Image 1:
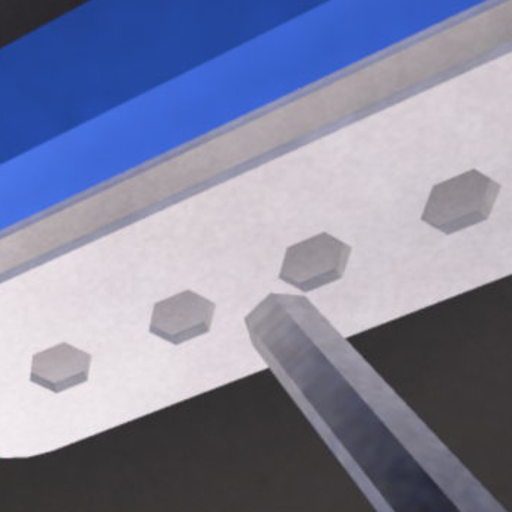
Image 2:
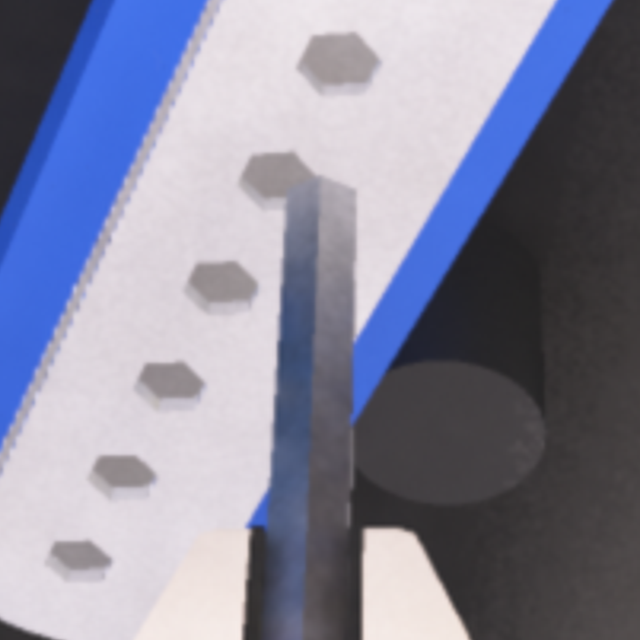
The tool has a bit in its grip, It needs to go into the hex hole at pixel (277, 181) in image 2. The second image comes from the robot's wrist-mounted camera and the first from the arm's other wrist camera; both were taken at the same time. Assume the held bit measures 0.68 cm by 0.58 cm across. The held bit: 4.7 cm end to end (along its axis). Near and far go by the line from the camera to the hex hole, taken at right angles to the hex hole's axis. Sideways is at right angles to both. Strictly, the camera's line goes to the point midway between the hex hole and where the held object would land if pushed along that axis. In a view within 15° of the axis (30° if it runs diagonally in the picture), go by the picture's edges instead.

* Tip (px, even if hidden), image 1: [276, 318]
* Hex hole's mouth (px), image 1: [314, 262]
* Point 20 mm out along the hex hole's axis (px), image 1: [408, 392]
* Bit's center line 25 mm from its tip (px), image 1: [422, 492]
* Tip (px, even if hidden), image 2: [322, 199]
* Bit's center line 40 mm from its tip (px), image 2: [305, 612]
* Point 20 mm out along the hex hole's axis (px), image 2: [255, 335]
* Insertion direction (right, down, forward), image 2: [0.04, -0.58, 0.81]
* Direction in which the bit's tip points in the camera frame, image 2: [0.00, -0.67, 0.74]
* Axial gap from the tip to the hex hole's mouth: 8.2 mm
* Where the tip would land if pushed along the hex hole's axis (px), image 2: [328, 140]
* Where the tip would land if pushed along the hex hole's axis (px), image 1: [247, 271]

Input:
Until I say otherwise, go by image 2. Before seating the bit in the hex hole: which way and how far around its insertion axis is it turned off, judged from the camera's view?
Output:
counterclockwise 24°

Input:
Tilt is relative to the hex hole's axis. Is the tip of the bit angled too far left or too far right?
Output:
Too far left

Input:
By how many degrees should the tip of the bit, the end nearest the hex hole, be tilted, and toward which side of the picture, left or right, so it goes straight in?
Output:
3° to the right

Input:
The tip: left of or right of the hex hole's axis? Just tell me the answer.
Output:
Right

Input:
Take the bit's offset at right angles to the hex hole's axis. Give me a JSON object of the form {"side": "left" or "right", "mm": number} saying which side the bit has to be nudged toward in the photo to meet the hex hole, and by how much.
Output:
{"side": "left", "mm": 4.0}

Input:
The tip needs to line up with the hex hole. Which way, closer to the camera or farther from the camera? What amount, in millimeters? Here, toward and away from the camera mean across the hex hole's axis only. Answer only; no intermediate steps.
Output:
Farther, 5.3 mm

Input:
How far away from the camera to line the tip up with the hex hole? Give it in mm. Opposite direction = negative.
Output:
5.3

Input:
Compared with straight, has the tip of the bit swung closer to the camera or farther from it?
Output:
closer

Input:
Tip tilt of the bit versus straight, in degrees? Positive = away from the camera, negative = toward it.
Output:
-6°
